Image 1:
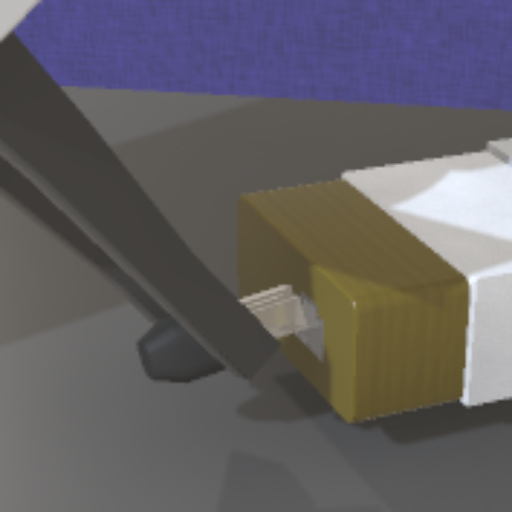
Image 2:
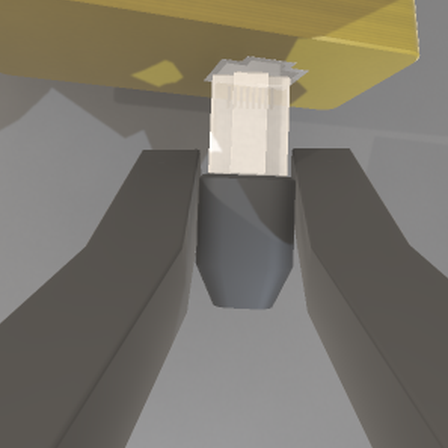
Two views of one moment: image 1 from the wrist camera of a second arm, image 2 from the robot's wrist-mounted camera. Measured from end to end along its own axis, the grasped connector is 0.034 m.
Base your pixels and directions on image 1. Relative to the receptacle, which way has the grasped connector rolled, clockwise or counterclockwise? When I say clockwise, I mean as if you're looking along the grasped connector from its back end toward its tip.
Counterclockwise

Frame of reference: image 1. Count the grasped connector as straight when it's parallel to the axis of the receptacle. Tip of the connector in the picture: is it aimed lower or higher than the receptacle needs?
higher

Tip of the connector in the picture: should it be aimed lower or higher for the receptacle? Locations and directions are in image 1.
lower

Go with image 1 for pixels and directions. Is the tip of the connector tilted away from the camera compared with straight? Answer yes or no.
no

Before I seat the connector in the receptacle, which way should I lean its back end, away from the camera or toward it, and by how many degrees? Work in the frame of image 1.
Toward the camera, by 4 degrees.

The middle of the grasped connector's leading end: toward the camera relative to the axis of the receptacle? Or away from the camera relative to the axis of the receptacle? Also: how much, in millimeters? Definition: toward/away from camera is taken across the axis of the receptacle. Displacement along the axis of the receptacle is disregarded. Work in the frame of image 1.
Away, 0.1 mm
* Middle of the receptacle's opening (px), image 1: (309, 327)
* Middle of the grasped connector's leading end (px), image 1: (295, 310)
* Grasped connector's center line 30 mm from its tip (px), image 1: (163, 354)
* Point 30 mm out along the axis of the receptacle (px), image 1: (175, 353)
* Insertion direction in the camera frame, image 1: [0.90, -0.18, 0.40]
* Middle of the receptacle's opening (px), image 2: (255, 75)
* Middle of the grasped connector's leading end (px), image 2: (251, 79)
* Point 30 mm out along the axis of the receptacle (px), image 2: (257, 263)
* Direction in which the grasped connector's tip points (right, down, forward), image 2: [0.04, -1.00, 0.09]
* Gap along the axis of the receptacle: 2.3 mm
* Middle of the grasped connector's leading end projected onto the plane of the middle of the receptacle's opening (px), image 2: (251, 65)
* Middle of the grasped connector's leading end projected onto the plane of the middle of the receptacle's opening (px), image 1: (305, 308)
